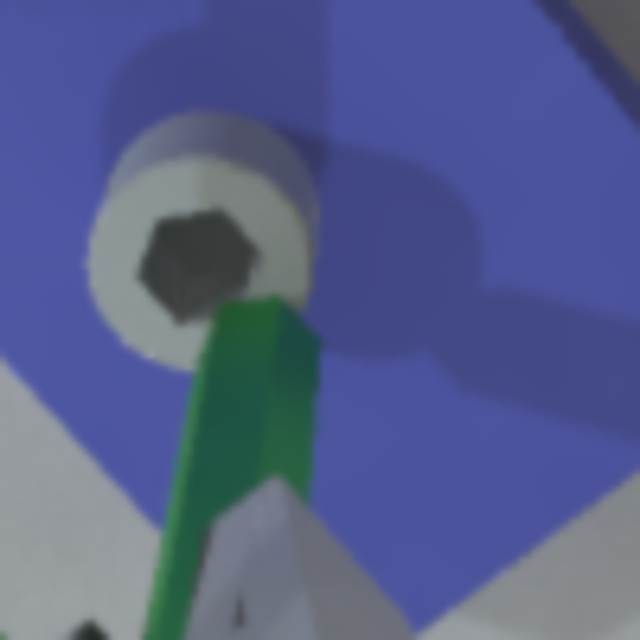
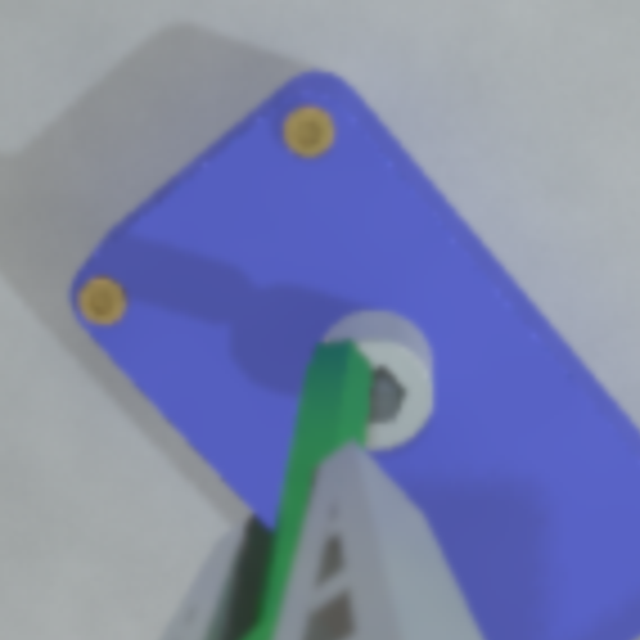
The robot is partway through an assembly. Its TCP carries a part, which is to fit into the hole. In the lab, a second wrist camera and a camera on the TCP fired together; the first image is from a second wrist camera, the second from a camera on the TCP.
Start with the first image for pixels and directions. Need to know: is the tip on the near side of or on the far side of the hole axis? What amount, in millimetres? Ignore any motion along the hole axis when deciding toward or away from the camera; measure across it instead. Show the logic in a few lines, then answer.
The first image: tip at (259, 347), hole at (200, 267)
The second image: tip at (338, 366), hole at (372, 396)
Let g be the gap along the axis, d the offset away from the first image's camera, and s the offset to the right in the first image
s ≈ 5.0 mm
In the first image it looks 4.6 mm out along the axis: 0.35 g + 0.94 d - 0.04 s = 4.6
In the second image it looks -3.4 mm out along the axis: 0.39 g - 0.92 d - 0.09 s = -3.4
Solving: g = 2.4 mm, d = 4.2 mm
Final answer: 4.2 mm to the far side

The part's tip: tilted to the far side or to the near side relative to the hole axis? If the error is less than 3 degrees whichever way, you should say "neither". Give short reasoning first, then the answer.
If it were straight, the part would be seen about 22° from end-on
It's seen about 22° from end-on
Its rear end leans 22 - 22 = 0°
Final answer: neither

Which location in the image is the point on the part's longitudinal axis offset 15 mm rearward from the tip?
(247, 434)

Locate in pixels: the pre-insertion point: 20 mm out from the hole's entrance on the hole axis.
(177, 376)

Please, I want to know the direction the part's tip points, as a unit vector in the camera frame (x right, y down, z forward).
[0.00, -0.24, 0.97]

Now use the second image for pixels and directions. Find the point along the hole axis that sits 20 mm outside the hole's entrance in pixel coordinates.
(367, 460)

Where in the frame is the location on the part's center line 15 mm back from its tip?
(332, 412)

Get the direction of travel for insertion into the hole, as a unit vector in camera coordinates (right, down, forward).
[0.00, -0.24, 0.97]

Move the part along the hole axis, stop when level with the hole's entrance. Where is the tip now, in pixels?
(339, 360)

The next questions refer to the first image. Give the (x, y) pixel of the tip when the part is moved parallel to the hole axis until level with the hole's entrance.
(261, 335)

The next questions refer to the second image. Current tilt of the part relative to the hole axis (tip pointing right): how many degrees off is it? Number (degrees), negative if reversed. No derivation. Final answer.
0
